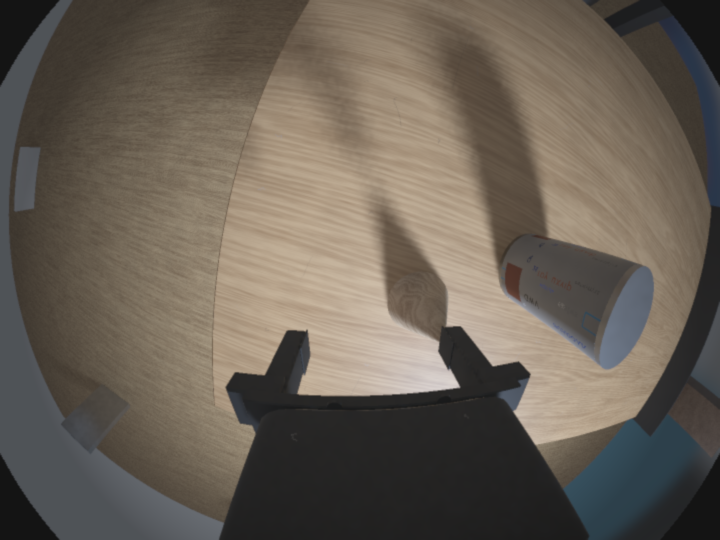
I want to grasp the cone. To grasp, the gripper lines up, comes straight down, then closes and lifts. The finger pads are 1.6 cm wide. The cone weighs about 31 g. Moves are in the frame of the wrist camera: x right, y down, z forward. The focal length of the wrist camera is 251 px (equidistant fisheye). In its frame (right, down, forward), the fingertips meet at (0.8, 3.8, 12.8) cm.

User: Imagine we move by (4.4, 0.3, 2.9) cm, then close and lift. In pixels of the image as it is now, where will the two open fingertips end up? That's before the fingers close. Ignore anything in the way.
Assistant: (386, 334) and (484, 328)

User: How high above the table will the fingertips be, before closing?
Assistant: 5.1 cm

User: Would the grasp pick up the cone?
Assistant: Yes
